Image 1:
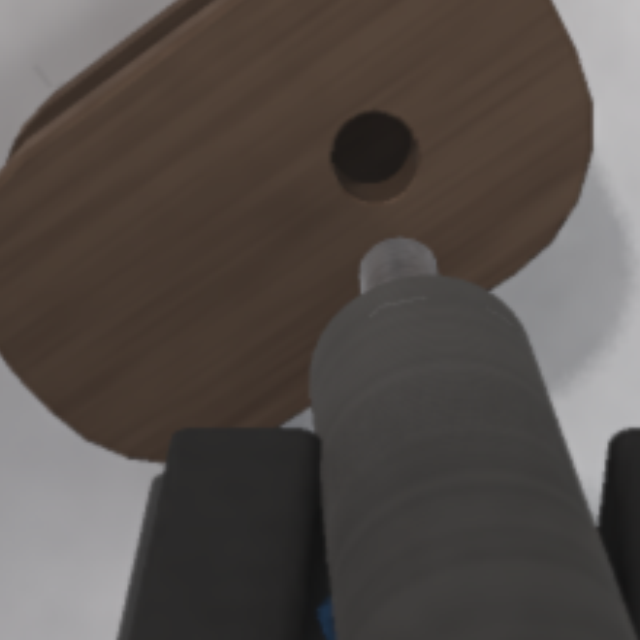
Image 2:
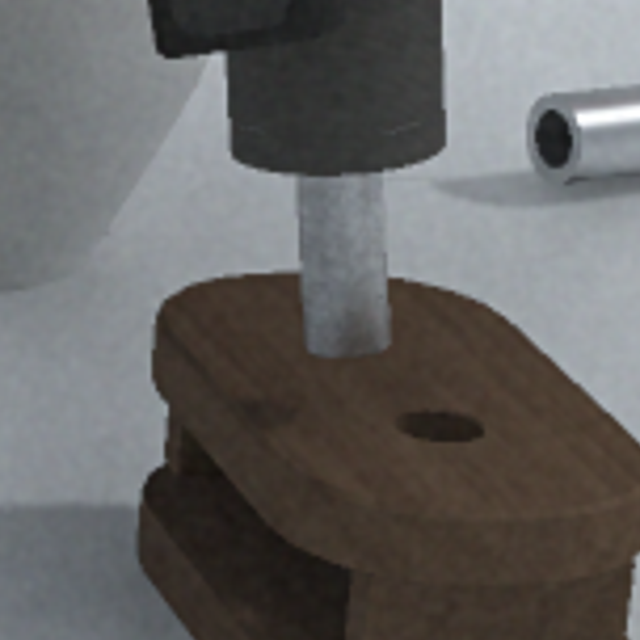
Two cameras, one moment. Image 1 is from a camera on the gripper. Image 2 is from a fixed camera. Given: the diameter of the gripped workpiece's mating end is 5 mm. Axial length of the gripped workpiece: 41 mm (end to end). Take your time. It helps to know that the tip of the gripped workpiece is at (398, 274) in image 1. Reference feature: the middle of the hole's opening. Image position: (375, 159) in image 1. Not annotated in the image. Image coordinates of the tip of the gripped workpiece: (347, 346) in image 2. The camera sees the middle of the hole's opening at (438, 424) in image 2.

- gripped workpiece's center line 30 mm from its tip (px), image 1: (472, 598)
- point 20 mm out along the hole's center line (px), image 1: (414, 271)
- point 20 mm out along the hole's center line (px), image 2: (474, 99)
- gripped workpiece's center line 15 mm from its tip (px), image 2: (336, 97)
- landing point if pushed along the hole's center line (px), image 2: (340, 413)
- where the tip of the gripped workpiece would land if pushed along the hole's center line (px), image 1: (391, 251)
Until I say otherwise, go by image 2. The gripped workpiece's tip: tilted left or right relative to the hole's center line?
right
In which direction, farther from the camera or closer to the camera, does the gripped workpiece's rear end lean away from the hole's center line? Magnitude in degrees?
farther, 1.4 degrees
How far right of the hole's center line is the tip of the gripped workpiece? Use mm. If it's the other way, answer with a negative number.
-5.8
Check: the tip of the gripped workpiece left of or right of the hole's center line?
left
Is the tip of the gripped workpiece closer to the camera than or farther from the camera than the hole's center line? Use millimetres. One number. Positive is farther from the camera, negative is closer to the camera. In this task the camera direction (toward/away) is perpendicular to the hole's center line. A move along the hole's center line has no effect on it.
0.1
